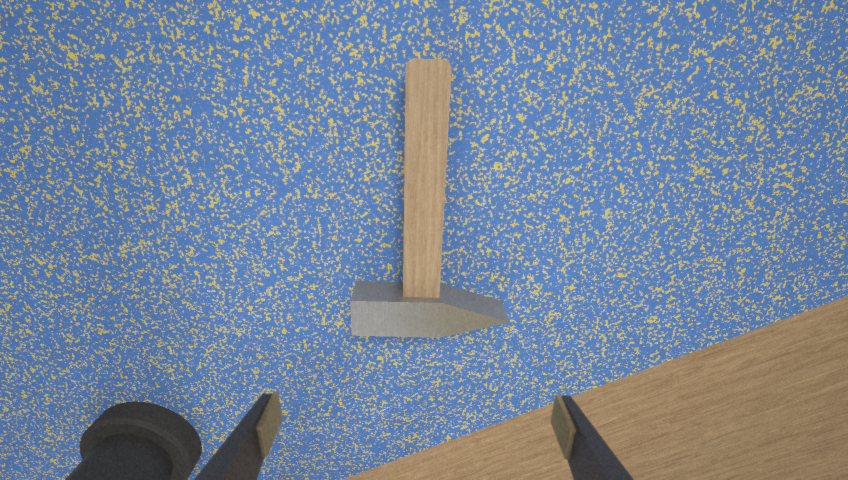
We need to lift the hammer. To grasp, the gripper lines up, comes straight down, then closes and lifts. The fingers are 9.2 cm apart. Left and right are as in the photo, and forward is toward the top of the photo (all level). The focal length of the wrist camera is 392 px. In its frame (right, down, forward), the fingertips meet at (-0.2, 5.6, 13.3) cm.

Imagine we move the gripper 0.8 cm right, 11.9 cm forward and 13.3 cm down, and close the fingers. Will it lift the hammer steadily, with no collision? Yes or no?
No

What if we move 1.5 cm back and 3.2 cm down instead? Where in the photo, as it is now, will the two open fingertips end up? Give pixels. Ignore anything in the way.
(310, 375) and (525, 376)

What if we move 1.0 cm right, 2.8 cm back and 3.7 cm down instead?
(339, 389) and (542, 391)

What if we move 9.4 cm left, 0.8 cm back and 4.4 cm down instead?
(105, 344) and (311, 346)

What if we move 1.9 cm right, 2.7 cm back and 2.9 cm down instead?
(356, 400) and (568, 402)
